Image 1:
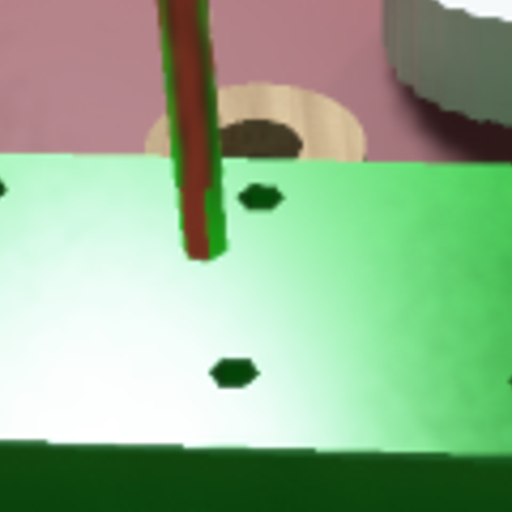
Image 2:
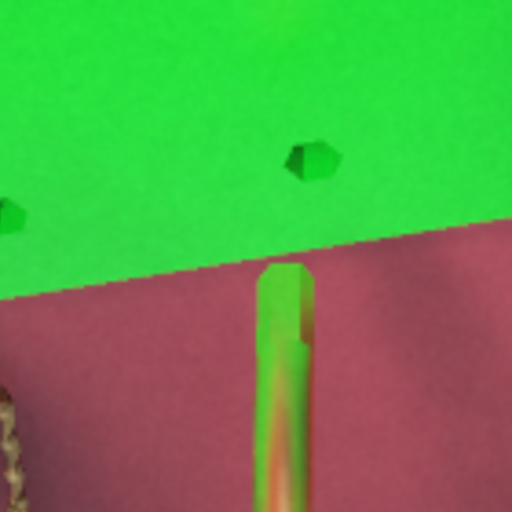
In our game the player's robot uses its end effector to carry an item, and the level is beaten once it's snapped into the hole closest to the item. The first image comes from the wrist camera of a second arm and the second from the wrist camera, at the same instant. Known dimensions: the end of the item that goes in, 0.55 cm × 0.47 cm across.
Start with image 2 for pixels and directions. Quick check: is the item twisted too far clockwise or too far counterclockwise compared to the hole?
clockwise

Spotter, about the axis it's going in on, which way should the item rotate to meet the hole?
Counterclockwise

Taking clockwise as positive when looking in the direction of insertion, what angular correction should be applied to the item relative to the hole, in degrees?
-12°

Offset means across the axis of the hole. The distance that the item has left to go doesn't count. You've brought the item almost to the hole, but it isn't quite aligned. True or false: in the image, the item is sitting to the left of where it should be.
True
